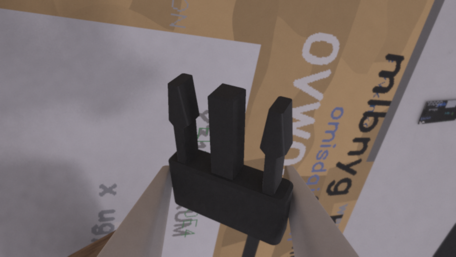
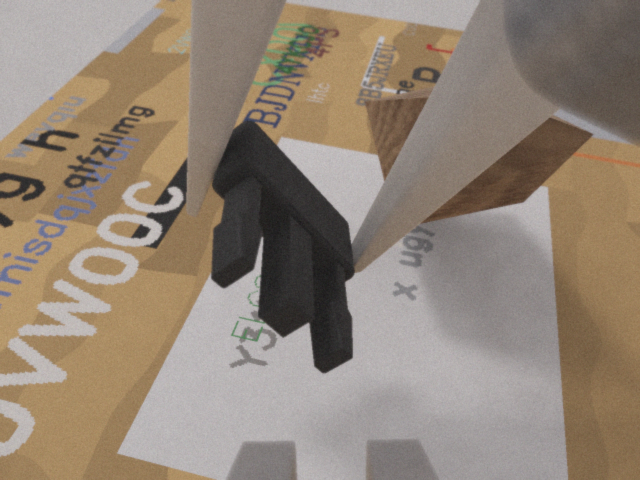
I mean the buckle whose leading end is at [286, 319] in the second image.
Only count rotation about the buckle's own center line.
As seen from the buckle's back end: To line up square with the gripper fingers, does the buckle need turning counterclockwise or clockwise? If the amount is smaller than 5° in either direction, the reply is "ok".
clockwise
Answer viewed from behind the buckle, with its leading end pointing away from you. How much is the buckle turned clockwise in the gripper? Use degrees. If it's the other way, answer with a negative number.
-27
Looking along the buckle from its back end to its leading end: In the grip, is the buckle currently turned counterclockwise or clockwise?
counterclockwise
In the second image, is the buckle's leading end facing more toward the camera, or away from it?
toward
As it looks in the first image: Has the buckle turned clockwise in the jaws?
yes
